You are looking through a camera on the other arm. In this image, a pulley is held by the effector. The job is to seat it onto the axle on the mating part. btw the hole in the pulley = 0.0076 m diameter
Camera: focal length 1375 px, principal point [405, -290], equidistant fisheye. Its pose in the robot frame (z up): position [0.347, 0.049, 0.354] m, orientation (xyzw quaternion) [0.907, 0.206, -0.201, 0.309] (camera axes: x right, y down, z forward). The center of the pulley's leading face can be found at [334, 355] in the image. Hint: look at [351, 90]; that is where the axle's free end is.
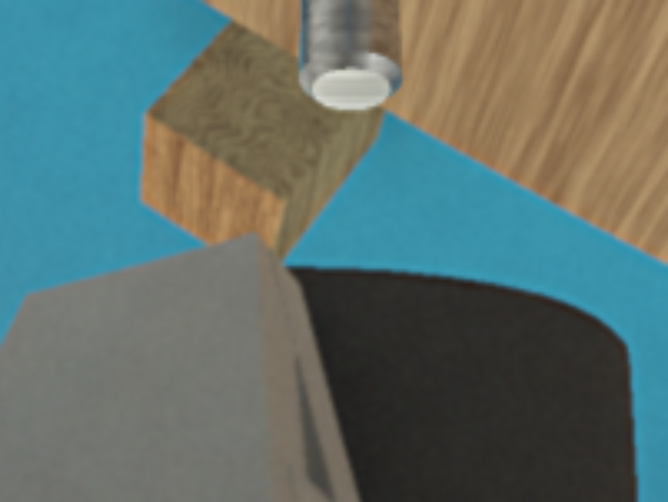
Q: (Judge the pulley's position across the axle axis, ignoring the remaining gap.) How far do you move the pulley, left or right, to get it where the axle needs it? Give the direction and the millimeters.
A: 1 mm right

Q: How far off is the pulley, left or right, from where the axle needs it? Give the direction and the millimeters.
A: 1 mm left

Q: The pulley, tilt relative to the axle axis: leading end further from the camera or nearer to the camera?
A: nearer

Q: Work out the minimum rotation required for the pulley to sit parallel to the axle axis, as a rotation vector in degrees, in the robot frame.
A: [-5, 1, 3]

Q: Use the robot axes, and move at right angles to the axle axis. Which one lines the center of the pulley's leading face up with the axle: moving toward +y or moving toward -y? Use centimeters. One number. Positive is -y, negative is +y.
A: 0.0

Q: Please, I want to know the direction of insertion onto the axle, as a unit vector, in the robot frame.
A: [-0.53, 0.00, -0.85]

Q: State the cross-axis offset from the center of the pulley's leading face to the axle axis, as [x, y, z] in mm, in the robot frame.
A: [1.0, -0.3, -0.6]

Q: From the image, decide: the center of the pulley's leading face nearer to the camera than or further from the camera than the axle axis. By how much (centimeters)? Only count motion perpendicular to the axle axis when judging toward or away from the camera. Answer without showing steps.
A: 0.1 cm nearer

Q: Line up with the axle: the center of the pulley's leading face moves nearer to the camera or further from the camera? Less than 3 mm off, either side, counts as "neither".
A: neither

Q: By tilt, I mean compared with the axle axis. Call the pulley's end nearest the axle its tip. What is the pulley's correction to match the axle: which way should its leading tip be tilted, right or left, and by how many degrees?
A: Left, 2 degrees

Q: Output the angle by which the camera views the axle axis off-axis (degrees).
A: 58

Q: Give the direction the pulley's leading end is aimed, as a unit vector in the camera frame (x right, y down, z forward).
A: [0.01, -0.74, 0.68]

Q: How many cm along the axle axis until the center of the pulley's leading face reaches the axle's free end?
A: 1.9 cm
